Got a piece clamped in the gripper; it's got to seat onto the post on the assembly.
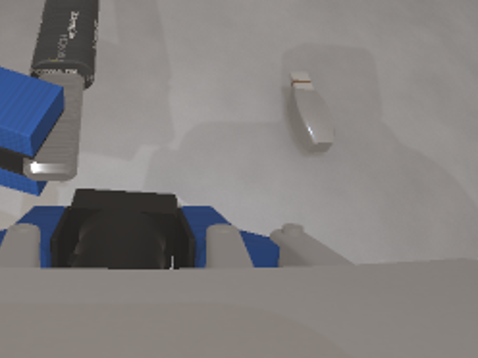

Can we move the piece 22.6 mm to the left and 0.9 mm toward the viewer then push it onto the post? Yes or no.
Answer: No. Tilt the piece's back end 6.6 degrees to the right and 19.1 degrees away from the viewer, pivoting on its leading end. Roll it 2.6 degrees clockwise, as seen from its back end. Then make that move, and guide it straight on.

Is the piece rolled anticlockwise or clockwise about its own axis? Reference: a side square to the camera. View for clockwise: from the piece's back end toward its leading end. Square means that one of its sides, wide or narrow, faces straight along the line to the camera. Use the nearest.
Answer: Anticlockwise

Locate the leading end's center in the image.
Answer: (125,218)

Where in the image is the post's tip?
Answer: (49,177)

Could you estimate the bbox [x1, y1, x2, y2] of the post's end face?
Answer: [28, 172, 69, 181]

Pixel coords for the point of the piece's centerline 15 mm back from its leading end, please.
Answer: (120,253)

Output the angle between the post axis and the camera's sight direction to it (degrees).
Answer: 52.4

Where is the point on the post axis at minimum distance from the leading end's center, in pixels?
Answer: (45,212)

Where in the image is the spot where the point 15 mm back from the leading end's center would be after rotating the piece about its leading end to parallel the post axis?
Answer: (124,266)

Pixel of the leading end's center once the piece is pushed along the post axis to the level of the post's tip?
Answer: (125,183)
